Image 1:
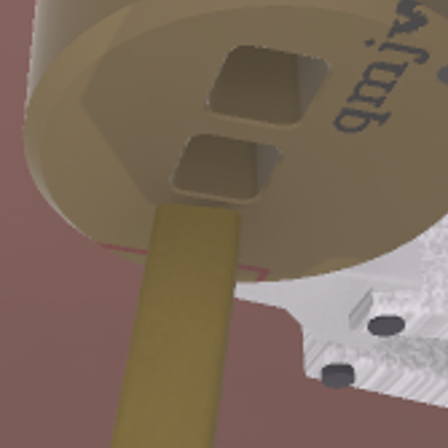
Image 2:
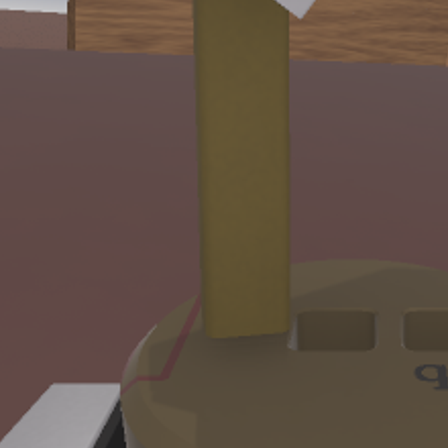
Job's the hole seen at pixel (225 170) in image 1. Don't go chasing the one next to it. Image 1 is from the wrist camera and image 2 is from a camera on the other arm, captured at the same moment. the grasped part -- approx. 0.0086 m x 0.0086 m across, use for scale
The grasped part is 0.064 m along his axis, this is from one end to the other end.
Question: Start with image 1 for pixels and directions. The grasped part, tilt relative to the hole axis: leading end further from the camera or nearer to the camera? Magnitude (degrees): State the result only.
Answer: 4 deg further
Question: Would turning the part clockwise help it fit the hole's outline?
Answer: Yes.
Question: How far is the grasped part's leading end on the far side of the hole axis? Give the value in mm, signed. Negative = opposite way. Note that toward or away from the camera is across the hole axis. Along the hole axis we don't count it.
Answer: 9.0
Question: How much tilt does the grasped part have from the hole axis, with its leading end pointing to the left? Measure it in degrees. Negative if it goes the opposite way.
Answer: -8
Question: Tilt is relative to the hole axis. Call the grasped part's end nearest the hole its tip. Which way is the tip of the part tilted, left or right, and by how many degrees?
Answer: Right, 8 degrees
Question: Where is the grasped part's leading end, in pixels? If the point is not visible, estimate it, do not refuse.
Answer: (198, 233)
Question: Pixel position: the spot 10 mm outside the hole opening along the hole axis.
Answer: (227, 259)
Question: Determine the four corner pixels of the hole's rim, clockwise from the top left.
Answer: (193, 133), (285, 150), (254, 204), (167, 190)
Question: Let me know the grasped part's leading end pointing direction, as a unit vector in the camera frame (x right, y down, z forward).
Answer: [0.15, -0.80, 0.58]
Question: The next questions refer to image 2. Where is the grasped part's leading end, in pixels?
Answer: (245, 320)
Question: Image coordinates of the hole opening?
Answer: (334, 328)
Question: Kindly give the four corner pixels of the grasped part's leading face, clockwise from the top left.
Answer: (200, 310), (279, 304), (293, 331), (206, 339)
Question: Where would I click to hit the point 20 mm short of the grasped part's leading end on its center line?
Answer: (242, 132)
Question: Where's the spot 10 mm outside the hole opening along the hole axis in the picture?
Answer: (332, 241)
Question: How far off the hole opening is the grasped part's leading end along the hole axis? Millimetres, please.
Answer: 0.9 mm
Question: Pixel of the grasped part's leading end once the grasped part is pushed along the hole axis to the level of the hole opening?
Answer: (245, 328)
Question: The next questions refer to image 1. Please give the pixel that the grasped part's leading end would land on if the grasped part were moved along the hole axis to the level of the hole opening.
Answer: (198, 225)
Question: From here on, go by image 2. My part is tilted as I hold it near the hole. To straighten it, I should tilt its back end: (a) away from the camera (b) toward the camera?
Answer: b
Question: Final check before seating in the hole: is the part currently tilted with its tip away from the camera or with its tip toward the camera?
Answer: It is tilted with its tip 8° toward the camera.
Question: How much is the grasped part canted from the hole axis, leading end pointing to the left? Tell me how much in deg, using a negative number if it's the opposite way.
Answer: 2
